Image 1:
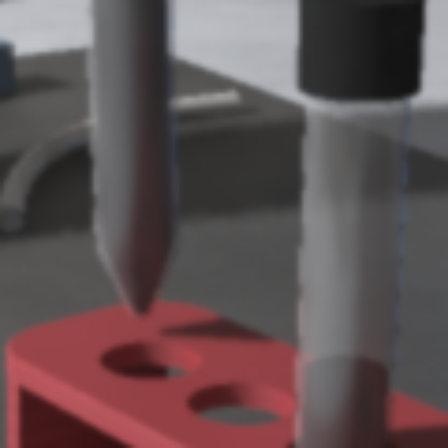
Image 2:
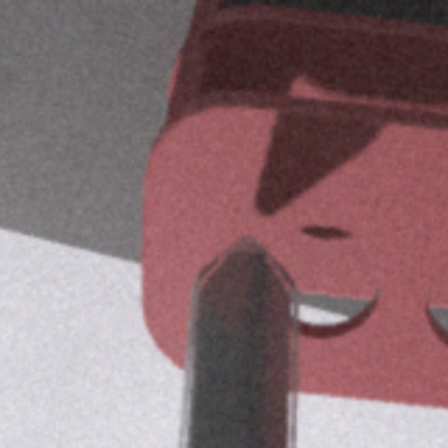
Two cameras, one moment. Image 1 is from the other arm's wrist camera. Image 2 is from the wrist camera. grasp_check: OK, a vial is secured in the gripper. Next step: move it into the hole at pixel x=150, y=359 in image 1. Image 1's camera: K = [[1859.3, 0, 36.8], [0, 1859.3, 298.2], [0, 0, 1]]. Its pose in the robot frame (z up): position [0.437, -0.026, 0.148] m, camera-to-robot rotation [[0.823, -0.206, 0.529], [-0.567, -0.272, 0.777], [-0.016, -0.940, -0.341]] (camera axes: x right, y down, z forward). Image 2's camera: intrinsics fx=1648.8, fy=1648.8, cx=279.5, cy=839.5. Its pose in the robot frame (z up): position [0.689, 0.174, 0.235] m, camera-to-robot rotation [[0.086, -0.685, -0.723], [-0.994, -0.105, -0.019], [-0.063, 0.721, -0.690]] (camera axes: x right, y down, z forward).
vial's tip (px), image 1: [141, 314]
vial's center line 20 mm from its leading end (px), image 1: [136, 190]
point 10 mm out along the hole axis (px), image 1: [150, 295]
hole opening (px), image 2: [320, 283]
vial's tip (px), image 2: [247, 246]
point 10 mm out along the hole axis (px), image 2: [316, 325]
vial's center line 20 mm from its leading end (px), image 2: [242, 348]
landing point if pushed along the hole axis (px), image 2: [249, 233]
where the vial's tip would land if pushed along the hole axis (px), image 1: [140, 334]
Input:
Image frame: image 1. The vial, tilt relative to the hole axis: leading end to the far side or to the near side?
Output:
far side
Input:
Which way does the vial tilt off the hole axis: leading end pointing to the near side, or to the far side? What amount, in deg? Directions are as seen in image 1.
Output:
6 degrees to the far side
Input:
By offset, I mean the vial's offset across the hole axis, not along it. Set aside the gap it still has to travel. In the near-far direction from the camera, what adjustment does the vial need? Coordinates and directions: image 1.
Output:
Move it nearer the camera.
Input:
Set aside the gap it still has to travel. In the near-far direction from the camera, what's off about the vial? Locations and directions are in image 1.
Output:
It's too far from the camera.
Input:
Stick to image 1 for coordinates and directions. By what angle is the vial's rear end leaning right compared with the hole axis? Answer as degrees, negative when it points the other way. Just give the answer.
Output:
-2
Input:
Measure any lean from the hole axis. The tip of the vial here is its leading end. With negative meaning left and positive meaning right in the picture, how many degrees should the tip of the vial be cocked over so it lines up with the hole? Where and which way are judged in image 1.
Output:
-2°
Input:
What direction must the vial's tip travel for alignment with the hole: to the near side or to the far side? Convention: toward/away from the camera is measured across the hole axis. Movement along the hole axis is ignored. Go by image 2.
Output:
far side
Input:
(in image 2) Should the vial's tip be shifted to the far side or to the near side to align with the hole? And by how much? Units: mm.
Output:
5.0 mm to the far side
